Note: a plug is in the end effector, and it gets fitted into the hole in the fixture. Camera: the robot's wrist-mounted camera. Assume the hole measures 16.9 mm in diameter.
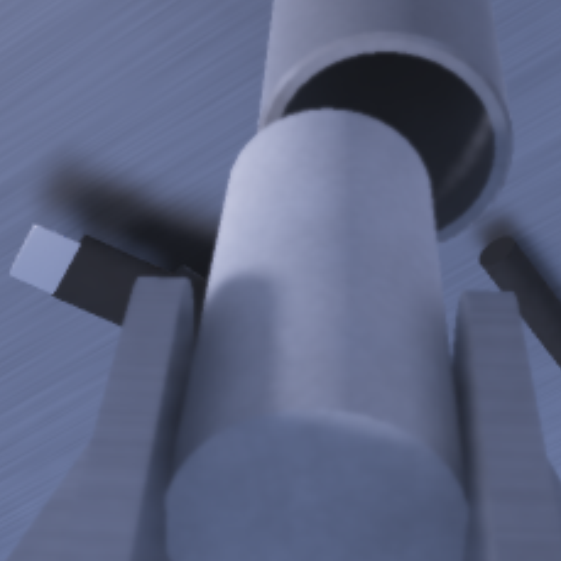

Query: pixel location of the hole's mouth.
(384, 150)
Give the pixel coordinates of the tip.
(329, 199)
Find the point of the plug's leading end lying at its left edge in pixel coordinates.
(227, 198)
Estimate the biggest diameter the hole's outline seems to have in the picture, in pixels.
220
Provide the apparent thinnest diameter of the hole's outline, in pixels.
191
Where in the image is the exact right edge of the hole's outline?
(495, 151)
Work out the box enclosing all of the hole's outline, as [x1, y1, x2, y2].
[274, 51, 495, 243]
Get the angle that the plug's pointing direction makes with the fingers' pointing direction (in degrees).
0.0
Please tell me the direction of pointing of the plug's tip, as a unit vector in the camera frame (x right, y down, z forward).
[0.03, -0.50, 0.87]
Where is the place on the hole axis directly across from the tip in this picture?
(385, 166)
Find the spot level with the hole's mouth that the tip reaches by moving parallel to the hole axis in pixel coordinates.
(329, 183)
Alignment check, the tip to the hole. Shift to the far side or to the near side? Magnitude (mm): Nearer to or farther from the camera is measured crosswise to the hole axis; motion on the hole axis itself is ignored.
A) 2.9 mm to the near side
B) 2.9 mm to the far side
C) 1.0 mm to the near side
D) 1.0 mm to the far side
A
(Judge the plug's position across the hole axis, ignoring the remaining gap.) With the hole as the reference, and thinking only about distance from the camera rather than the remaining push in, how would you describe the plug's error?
Further from the camera than the target
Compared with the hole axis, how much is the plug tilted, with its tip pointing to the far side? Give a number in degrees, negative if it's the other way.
0.0
